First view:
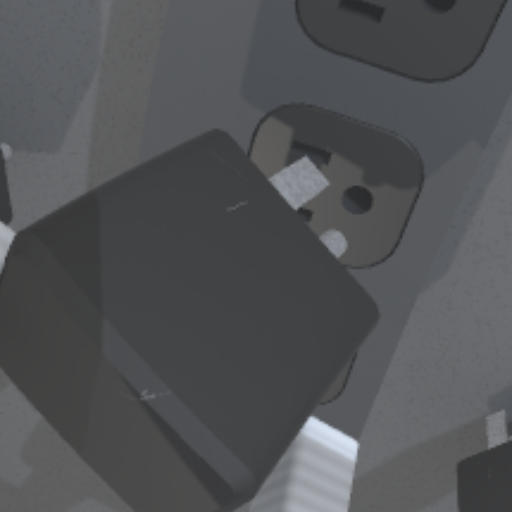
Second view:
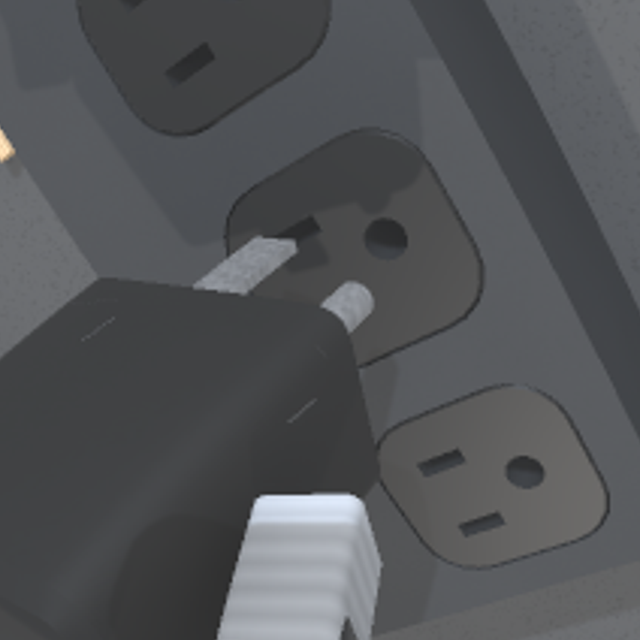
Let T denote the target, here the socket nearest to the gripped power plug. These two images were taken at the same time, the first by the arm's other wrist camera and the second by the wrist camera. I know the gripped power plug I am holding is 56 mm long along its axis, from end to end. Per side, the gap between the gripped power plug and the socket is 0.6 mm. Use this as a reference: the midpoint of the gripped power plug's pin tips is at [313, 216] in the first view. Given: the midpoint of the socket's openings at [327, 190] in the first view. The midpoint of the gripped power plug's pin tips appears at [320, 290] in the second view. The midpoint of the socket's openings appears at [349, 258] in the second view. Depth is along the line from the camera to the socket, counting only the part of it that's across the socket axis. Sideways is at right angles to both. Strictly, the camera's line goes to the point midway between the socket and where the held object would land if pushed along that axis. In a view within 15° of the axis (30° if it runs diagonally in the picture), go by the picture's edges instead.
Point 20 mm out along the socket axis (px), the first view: [307, 247]
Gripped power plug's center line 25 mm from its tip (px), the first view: [234, 280]
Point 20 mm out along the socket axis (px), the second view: [295, 322]
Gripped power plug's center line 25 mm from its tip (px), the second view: [190, 411]
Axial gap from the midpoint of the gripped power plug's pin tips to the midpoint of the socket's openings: 0.010 m
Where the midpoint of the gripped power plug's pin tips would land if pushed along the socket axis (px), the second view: [345, 261]
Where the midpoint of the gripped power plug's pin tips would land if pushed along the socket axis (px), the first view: [322, 190]
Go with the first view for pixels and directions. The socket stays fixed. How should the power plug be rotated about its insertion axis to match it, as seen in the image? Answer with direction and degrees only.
counterclockwise 26 degrees
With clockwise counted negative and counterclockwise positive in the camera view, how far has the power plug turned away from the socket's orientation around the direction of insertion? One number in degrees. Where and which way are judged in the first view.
-26°
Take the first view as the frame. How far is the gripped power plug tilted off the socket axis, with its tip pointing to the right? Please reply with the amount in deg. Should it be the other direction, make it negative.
+18
